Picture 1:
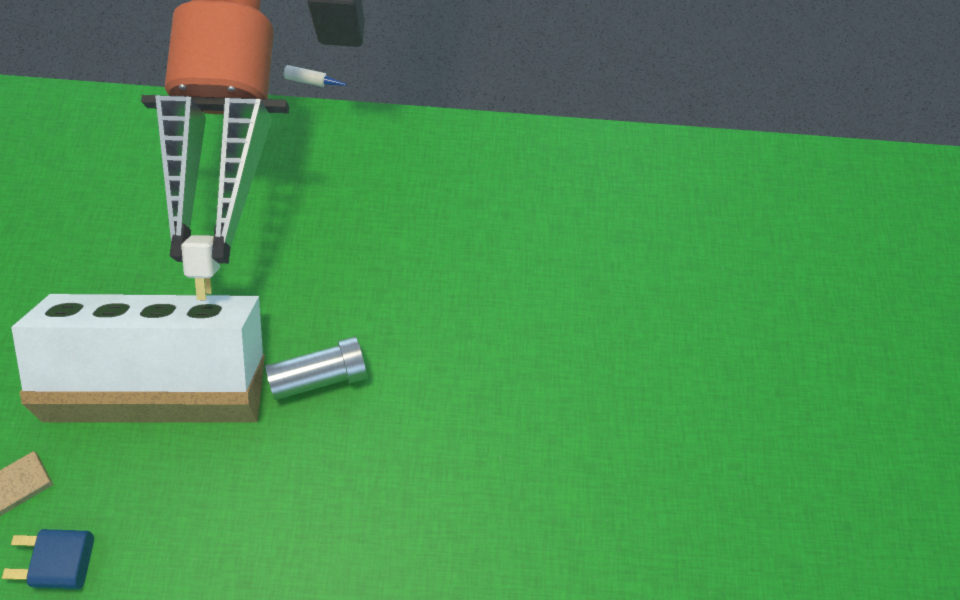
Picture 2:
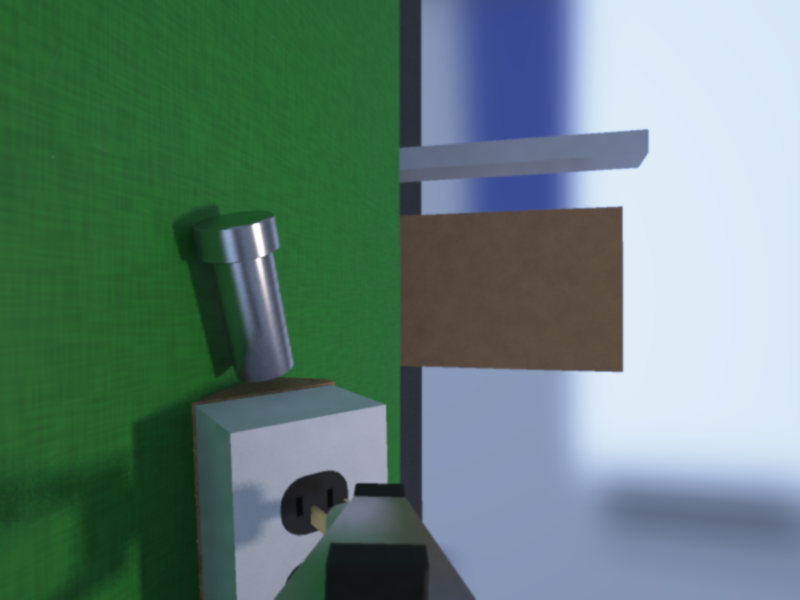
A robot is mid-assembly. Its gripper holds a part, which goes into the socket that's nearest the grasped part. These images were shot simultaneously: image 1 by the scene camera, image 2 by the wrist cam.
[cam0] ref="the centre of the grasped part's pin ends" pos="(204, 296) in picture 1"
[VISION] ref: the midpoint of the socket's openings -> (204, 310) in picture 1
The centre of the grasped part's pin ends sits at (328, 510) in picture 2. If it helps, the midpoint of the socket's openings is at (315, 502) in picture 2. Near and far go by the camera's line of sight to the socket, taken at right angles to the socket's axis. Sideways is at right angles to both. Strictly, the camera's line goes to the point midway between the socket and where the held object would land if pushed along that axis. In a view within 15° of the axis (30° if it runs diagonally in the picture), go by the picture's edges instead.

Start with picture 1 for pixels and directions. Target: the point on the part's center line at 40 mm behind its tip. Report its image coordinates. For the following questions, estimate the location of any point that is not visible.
(199, 243)
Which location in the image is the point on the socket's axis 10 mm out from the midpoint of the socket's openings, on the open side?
(203, 297)
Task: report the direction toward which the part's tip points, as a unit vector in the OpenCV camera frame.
[-0.03, 0.93, 0.36]
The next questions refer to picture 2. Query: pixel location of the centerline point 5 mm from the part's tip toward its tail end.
(335, 515)
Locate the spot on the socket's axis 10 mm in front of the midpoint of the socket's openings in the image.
(327, 511)
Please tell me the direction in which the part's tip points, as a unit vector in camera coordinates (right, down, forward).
[-0.56, -0.04, 0.83]
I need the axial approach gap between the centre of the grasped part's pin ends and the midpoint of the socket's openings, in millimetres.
11 mm
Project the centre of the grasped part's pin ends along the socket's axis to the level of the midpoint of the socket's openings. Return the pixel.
(315, 500)
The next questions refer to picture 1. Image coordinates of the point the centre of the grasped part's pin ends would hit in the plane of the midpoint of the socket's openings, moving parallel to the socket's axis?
(205, 311)
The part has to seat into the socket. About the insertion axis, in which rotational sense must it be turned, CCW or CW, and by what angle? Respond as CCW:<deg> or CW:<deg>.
CCW:4
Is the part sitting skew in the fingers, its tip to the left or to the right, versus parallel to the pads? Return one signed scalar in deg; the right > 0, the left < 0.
0
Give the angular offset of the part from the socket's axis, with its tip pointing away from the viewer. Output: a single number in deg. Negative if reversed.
0
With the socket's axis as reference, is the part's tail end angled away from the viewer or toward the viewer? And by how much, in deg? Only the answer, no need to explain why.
0 deg
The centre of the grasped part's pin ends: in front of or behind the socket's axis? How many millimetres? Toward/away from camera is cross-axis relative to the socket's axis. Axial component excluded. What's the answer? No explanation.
0 mm
